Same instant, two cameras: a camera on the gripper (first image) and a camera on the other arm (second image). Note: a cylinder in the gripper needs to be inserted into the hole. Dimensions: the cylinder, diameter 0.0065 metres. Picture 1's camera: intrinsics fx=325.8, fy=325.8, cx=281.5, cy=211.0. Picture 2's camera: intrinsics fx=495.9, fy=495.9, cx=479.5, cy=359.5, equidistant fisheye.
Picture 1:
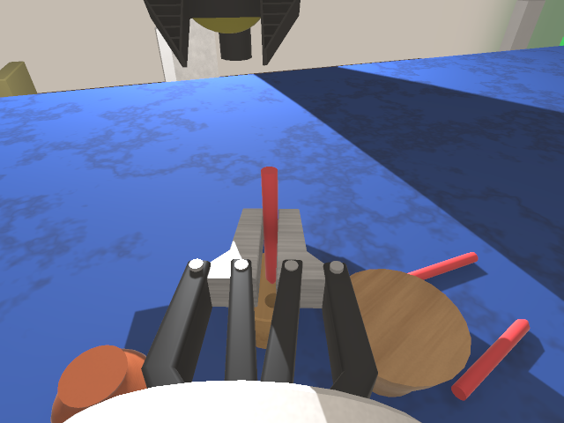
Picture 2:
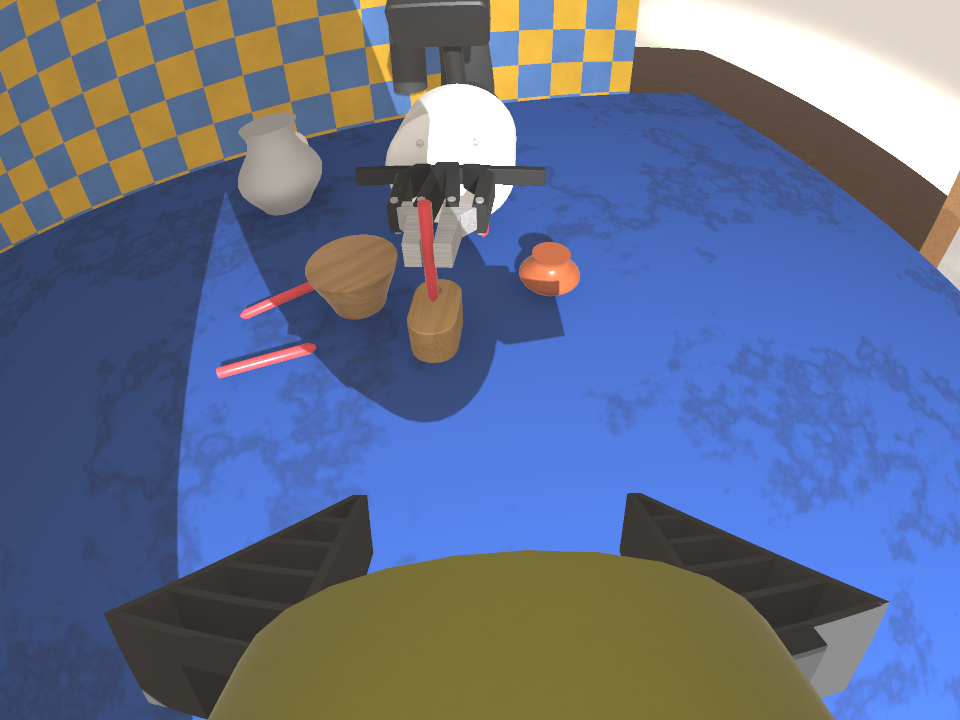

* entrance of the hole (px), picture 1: [274, 300]
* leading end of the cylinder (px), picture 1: [272, 282]
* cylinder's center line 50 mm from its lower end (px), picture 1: [269, 195]
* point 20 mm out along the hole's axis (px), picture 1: [273, 270]
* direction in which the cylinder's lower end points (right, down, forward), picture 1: [0.00, 0.82, 0.57]
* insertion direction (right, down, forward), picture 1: [-0.01, 0.81, 0.58]
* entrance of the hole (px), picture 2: [434, 290]
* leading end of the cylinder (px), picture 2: [433, 300]
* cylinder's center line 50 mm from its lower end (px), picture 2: [425, 223]
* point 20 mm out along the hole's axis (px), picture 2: [431, 262]
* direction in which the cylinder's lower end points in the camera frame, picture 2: [0.01, 0.65, 0.76]
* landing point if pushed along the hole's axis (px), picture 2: [433, 302]
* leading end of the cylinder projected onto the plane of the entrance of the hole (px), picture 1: [272, 284]
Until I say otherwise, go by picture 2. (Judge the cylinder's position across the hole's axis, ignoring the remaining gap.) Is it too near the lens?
Yes
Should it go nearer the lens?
No
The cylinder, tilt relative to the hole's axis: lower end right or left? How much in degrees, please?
0°
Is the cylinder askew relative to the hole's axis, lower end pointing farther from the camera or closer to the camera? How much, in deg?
farther, 1°
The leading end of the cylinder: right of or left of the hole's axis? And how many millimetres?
left, 0.9 mm
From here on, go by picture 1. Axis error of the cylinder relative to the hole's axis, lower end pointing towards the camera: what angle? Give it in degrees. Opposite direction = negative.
1
